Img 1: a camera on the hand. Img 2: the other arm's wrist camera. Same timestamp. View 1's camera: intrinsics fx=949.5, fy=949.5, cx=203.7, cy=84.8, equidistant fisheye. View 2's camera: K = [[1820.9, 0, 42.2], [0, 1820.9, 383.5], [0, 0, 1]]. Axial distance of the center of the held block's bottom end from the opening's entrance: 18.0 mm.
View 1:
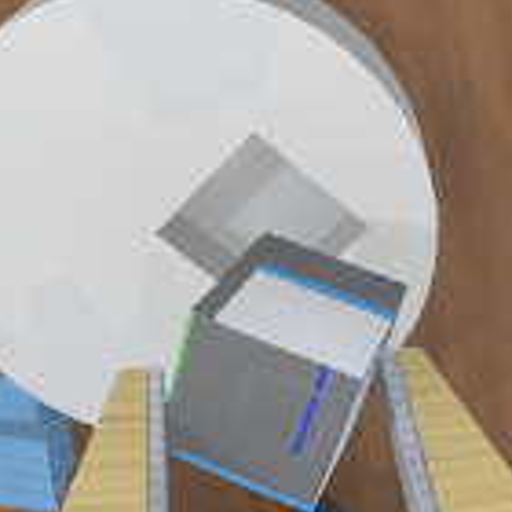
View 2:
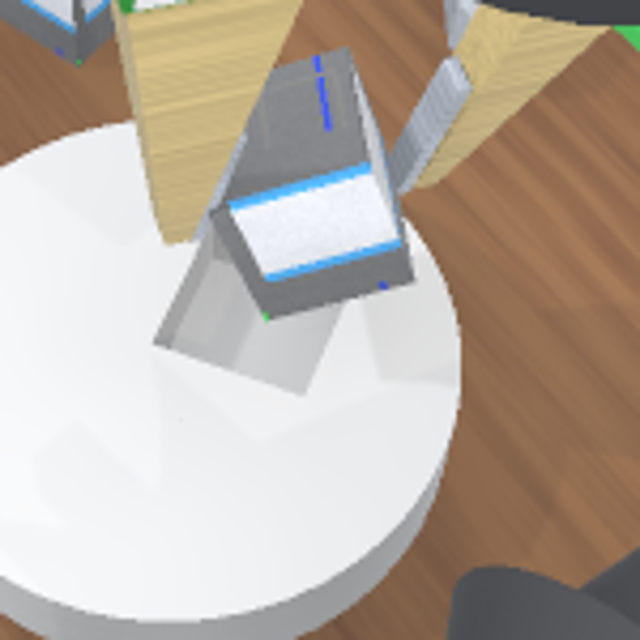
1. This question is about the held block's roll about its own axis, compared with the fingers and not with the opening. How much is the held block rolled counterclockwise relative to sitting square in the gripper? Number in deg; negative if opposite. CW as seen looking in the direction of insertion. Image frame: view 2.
-16.8
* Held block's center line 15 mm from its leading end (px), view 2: [301, 179]
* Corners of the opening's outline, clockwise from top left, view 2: [212, 219], [360, 267], [304, 396], [151, 343]
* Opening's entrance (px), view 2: [256, 305]

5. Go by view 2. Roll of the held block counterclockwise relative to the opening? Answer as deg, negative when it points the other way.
28.3

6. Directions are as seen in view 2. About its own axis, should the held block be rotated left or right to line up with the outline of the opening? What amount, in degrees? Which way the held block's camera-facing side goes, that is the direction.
28.3° left

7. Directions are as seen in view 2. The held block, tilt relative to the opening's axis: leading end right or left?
Right

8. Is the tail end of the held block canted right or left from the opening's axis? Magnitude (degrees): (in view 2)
17.3° left
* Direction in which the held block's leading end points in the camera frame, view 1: [0.39, -0.22, 0.90]
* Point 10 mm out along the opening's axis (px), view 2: [258, 268]
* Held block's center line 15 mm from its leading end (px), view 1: [282, 372]

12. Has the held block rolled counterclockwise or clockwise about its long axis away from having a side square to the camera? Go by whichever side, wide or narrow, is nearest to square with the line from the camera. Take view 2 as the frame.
Clockwise
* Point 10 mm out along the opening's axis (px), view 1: [257, 264]

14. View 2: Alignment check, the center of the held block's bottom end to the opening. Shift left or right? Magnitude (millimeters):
9.6 mm left

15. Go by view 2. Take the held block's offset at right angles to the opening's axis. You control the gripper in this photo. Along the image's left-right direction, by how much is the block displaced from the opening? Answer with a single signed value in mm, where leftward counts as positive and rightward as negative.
-9.6 mm
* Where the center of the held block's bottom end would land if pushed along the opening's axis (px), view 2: [323, 310]
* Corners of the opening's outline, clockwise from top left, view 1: [254, 131], [370, 227], [267, 320], [154, 233]
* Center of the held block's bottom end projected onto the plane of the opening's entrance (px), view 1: [318, 254]
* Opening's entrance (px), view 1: [261, 230]
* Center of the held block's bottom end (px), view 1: [316, 320]
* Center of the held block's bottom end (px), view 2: [330, 241]

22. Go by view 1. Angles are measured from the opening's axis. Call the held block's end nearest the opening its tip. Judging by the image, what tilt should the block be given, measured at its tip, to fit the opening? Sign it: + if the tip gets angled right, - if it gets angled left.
-16.2°
